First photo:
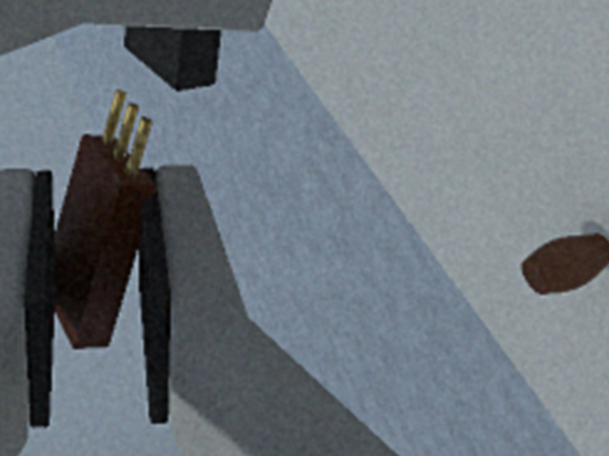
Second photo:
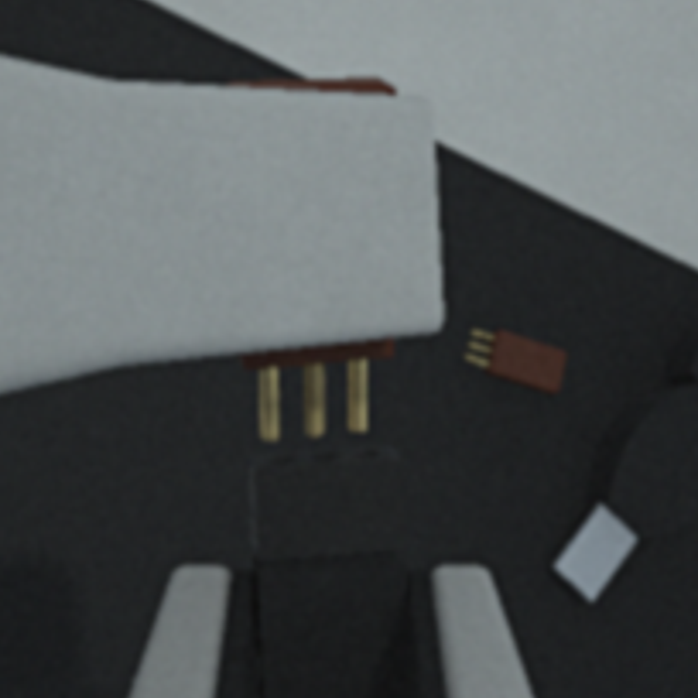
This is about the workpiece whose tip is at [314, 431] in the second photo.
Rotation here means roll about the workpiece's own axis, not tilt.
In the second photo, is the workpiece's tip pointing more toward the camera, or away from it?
Away
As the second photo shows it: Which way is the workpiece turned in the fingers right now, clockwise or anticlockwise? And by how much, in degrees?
Clockwise, 22°
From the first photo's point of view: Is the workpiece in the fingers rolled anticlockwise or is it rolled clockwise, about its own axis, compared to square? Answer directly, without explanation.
Anticlockwise
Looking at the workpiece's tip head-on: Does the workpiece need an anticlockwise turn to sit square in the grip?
No
